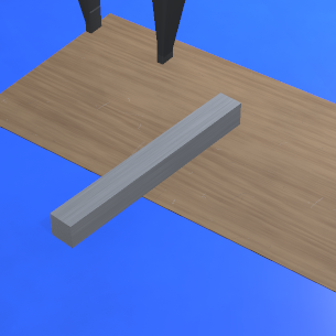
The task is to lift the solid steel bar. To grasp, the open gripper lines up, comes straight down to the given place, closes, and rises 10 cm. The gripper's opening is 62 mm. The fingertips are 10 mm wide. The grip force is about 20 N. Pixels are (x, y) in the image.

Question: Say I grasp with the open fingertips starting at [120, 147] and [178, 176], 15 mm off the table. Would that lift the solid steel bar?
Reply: Yes.
